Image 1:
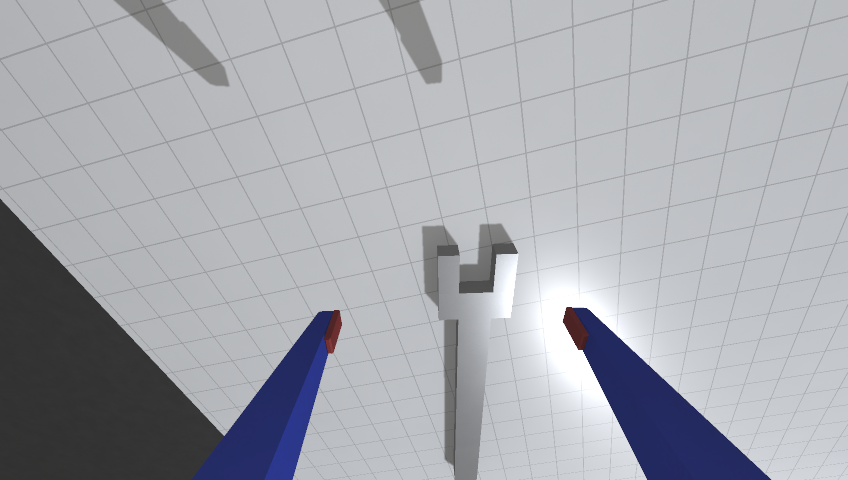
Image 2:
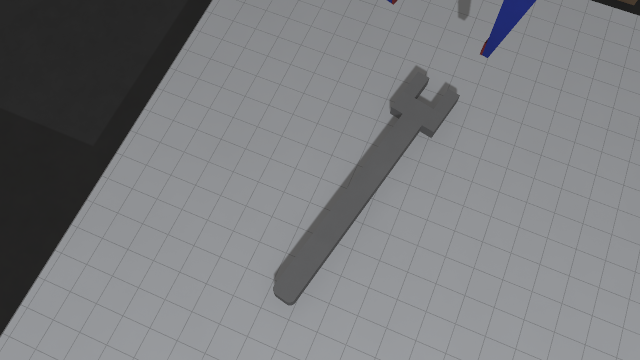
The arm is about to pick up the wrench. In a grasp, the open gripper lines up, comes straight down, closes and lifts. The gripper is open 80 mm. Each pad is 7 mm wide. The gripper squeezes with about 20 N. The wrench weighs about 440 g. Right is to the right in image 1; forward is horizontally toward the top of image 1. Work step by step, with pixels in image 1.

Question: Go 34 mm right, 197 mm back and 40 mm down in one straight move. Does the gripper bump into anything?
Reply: Path of the gripper's tip: (452, 315) to (481, 477)
Height above the table: 66 mm to 26 mm
Nothing is in the way.
Answer: No
